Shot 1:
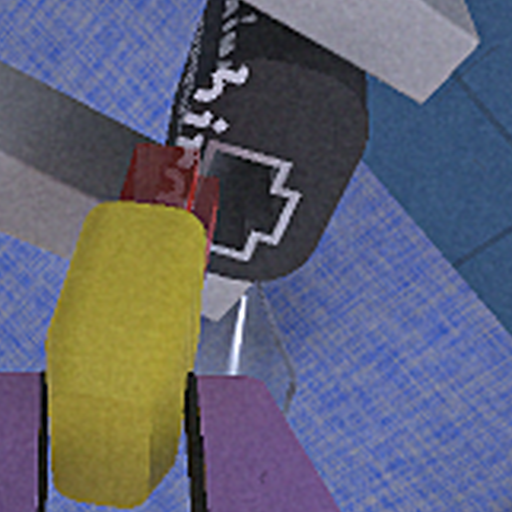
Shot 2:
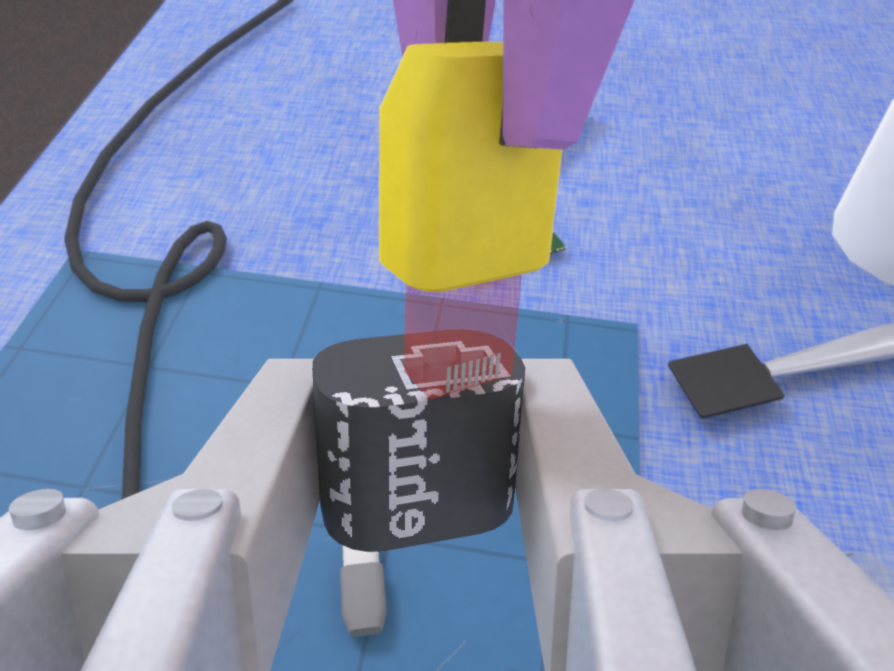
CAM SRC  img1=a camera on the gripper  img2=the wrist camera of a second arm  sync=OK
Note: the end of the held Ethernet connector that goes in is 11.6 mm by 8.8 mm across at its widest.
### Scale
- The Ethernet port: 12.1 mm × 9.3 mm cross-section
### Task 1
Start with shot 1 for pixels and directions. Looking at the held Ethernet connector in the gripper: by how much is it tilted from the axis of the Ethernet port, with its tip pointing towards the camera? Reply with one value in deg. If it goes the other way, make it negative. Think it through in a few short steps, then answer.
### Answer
If it were straight, the held Ethernet connector would be seen about 36° from end-on
It's seen about 36° from end-on
Its tail end leans 36 - 36 = 0°
Answer: 0

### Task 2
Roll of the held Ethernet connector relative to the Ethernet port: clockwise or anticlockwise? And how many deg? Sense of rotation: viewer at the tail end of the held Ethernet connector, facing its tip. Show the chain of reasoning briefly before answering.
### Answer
Across its tip, its midline runs from (125, 186) to (207, 194)
Matched to the Ethernet port, that would run from (127, 177) to (205, 203)
So it's rolled about 15° anticlockwise
Answer: anticlockwise, 15°

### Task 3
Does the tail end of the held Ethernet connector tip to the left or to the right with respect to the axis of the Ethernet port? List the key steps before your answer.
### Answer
Tip at (166, 190)
30 mm back along its center line: (116, 385)
If it were straight, that would be at (132, 389)
The difference has a component of 15.7 px to the left
At about 11.49 px/mm, that's 15.7 / 11.49 = 1.4 mm
Its tail end leans asin(1.4 / 30) = 3° that way, so its tip points to the right
Answer: left

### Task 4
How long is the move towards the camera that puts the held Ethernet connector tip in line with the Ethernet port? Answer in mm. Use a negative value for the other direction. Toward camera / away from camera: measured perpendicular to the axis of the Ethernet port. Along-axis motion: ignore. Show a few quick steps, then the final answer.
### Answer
Shot 1: tip at (166, 190), Ethernet port at (229, 202)
Shot 2: tip at (458, 375), Ethernet port at (449, 366)
Let g be the gap along the axis, d the offset away from shot 1's camera, and s the offset to the right in shot 1
s ≈ -6.9 mm
In shot 1 it looks -0.7 mm out along the axis: 0.59 g + 0.81 d + 0.04 s = -0.7
In shot 2 it looks -1.0 mm out along the axis: 0.88 g + 0.23 d + 0.42 s = -1.0
Solving: g = 2.8 mm, d = -2.6 mm
Answer: -2.6

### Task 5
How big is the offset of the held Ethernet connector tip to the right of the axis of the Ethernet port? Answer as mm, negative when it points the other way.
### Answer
-6.9

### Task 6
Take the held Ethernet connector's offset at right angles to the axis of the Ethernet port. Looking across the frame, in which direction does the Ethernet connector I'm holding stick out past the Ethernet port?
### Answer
To the left.
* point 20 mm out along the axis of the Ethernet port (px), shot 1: (217, 324)
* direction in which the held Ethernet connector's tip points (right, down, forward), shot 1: [0.21, -0.65, 0.73]
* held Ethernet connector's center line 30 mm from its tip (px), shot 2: (472, 130)
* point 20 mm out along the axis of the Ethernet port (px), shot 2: (454, 222)
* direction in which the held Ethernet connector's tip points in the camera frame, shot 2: [-0.04, 0.87, 0.48]
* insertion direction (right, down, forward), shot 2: [-0.03, 0.89, 0.45]
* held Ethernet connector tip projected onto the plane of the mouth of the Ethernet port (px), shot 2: (457, 394)
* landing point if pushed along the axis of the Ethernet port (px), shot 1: (169, 175)
